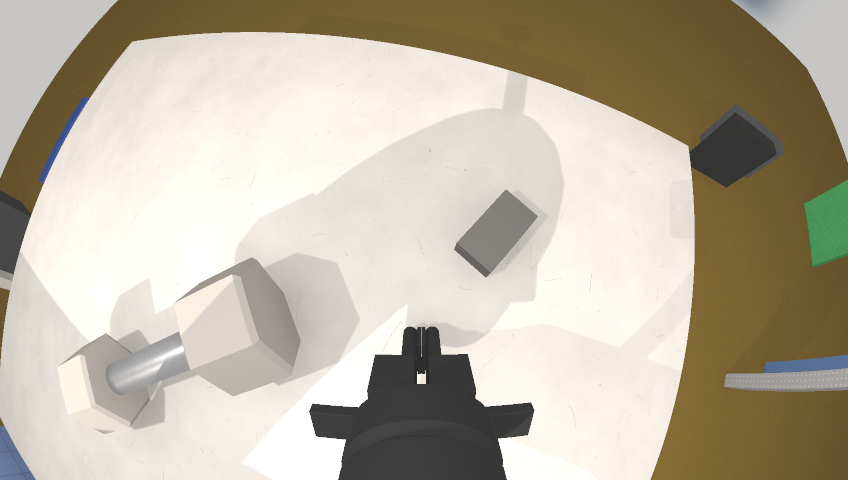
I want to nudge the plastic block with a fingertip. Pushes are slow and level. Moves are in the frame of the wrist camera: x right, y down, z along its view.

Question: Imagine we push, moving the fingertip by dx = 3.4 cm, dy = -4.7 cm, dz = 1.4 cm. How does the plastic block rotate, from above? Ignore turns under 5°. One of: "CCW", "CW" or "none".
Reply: none
